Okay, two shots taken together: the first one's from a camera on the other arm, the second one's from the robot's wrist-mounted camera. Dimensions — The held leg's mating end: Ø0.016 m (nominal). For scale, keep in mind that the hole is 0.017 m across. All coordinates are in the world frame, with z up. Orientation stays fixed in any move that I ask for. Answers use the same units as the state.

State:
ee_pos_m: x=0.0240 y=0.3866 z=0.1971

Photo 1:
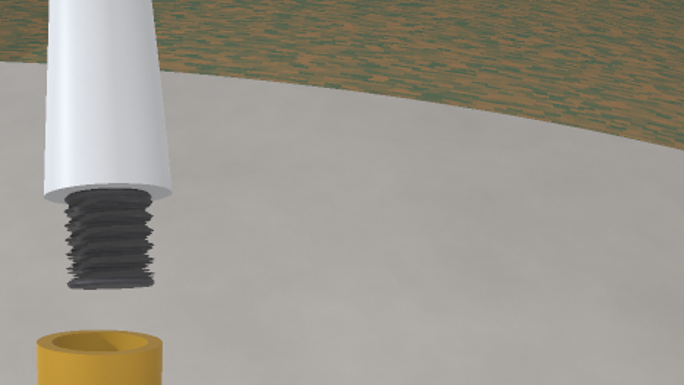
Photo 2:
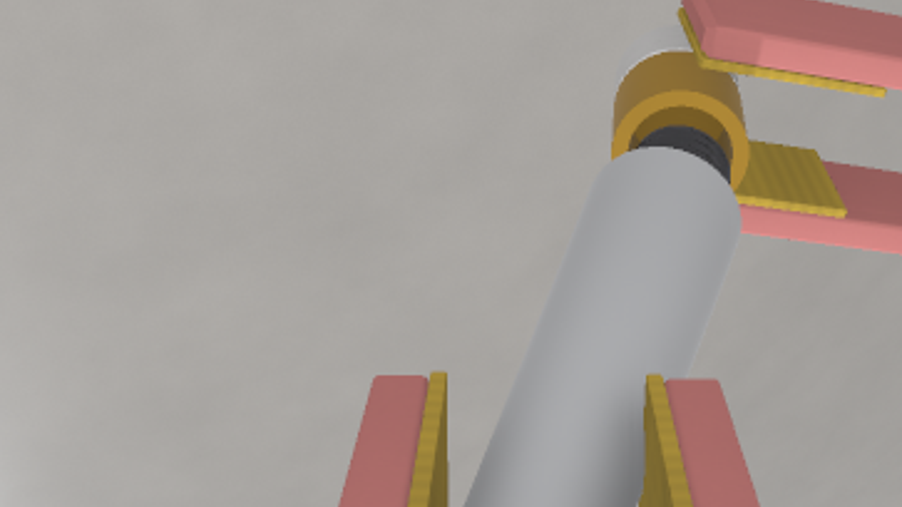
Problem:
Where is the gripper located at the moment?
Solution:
x=0.0240 y=0.3866 z=0.1971
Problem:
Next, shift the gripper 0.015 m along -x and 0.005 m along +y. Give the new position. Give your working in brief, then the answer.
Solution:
Now at x=0.0240 y=0.3866 z=0.1971
Move by x=-0.0150 y=0.0050 z=0.0000
x: 0.0240 - 0.0150 = 0.0090
y: 0.3866 + 0.0050 = 0.3916
z: 0.1971 + 0.0000 = 0.1971
So: x=0.0090 y=0.3916 z=0.1971
